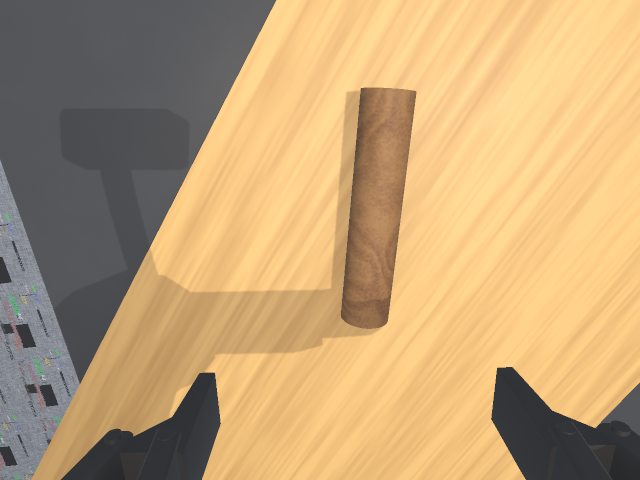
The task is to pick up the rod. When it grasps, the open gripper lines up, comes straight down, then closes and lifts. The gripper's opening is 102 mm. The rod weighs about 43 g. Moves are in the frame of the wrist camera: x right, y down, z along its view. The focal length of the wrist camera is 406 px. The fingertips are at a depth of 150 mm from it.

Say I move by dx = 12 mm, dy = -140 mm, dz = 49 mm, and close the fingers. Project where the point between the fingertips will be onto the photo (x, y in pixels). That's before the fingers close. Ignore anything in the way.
[370, 72]

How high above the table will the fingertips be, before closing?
12 mm

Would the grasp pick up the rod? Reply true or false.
true

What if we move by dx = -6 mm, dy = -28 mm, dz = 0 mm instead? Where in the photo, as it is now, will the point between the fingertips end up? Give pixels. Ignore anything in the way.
[340, 321]

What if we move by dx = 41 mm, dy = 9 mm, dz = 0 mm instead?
[465, 420]

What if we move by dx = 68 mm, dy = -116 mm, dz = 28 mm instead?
[505, 107]

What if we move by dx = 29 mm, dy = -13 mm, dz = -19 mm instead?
[450, 378]
